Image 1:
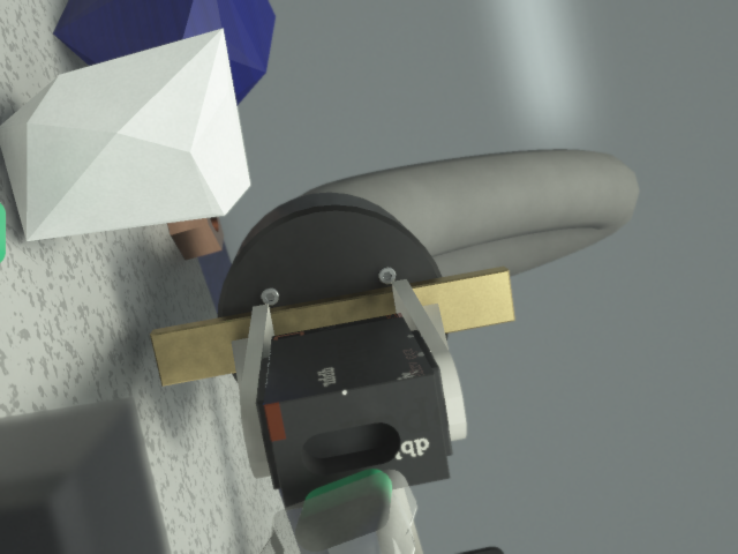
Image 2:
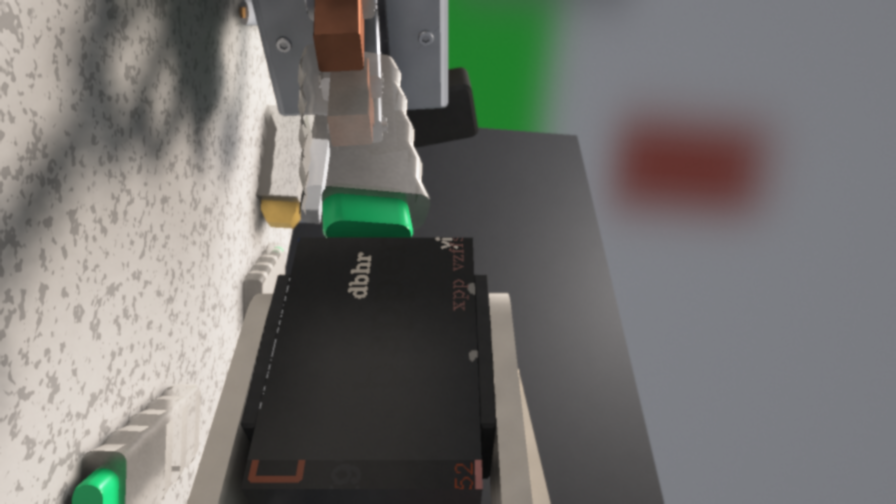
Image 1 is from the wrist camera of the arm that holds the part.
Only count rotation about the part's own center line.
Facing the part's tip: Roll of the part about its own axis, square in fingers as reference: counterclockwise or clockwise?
clockwise
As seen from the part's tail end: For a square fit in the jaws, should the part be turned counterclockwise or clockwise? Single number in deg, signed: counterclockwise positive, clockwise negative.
-15
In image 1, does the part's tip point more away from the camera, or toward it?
away
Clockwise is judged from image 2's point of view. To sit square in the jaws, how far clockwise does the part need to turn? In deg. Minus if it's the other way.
-15
